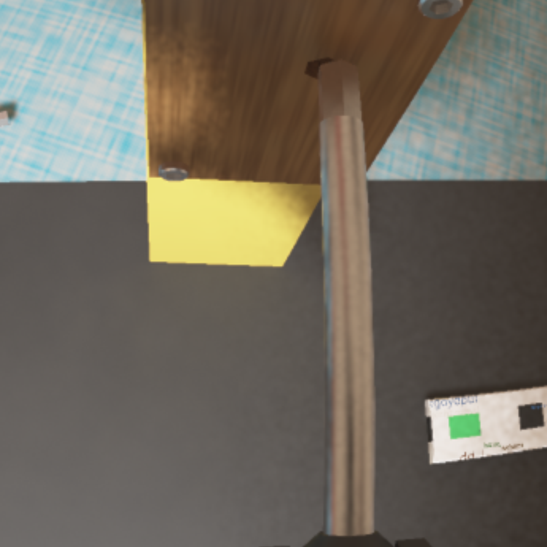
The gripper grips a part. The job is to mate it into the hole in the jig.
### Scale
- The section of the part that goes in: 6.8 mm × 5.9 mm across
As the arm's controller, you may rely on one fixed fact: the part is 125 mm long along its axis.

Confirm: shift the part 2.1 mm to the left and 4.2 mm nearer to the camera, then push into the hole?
Not yet. That move goes the wrong way. Tilt the part's back end 2° nearer to the camera, pivoting on its tip. Turn it 4° clockwise, as seen from its back end. Move the part 2.1 mm to the left and 4.2 mm further from the camera. Then guide it straight in.
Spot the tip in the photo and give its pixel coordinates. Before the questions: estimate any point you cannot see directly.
(337, 69)
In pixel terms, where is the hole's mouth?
(324, 69)
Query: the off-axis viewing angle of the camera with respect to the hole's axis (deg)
57
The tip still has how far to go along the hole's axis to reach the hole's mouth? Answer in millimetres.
2.9 mm
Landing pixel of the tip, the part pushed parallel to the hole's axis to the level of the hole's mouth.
(335, 54)
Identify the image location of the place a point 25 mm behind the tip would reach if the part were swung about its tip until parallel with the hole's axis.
(347, 217)
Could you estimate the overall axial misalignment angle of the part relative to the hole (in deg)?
2
